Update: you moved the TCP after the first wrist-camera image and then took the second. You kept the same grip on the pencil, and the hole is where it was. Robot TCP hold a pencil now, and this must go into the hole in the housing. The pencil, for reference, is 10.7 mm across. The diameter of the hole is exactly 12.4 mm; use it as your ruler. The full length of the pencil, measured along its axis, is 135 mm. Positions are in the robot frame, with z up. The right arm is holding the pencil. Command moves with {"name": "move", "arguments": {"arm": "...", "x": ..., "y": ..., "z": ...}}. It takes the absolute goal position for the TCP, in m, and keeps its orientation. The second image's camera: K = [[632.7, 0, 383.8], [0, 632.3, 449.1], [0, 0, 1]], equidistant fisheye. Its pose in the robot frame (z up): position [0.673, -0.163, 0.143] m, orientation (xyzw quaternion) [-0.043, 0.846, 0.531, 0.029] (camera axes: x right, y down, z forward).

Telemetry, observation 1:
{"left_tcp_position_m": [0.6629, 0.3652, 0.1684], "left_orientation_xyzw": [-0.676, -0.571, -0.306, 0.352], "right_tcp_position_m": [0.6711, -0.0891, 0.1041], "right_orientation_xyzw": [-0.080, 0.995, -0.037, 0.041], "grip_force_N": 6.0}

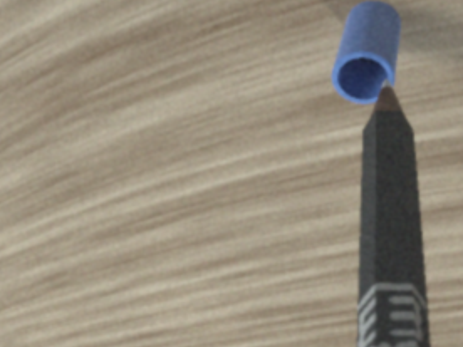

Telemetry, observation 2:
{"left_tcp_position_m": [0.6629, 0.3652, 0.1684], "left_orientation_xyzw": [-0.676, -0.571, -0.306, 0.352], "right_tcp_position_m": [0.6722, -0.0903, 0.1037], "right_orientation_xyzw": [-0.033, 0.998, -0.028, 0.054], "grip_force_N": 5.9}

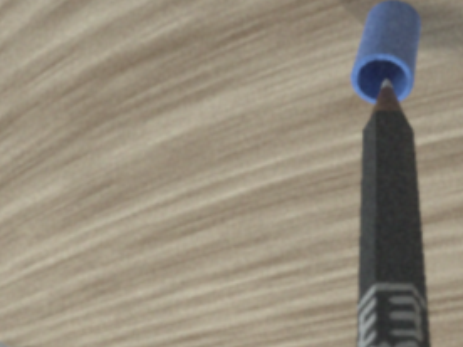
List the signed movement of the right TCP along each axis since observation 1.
[0.0011, -0.0012, -0.0004]

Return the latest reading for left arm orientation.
[-0.676, -0.571, -0.306, 0.352]
